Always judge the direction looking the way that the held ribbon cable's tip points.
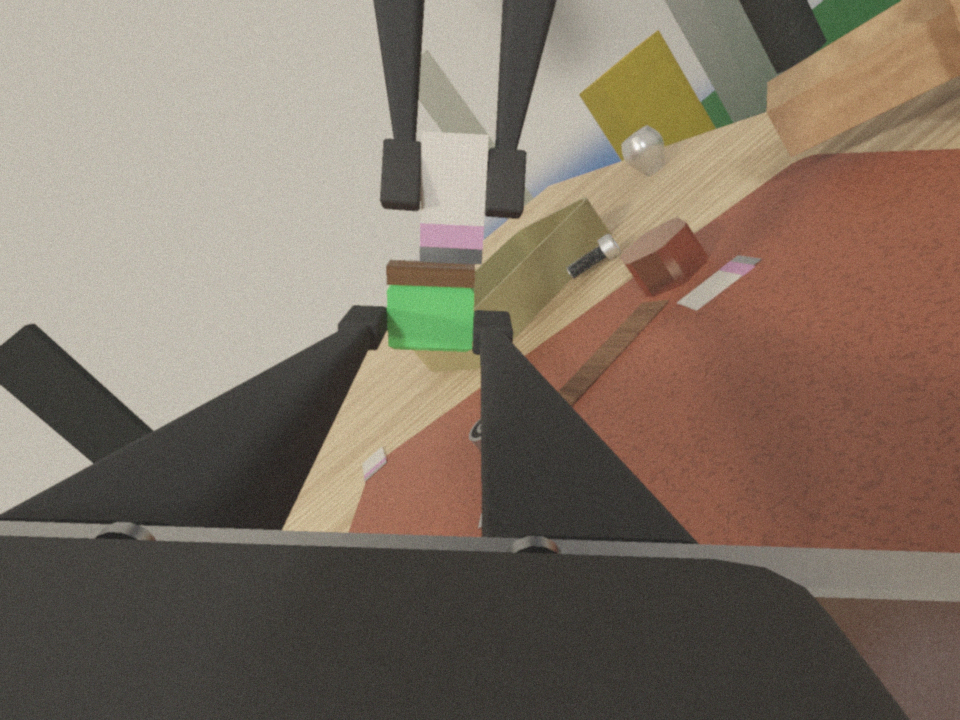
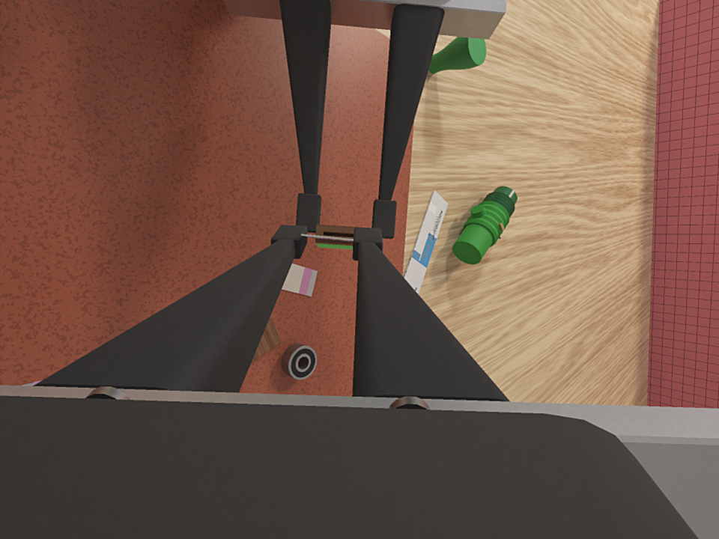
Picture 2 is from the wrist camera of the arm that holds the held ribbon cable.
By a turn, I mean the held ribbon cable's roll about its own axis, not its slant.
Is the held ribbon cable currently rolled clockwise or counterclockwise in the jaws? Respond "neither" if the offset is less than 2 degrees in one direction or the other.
clockwise
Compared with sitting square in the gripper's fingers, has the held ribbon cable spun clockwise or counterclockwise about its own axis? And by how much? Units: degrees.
4 degrees clockwise
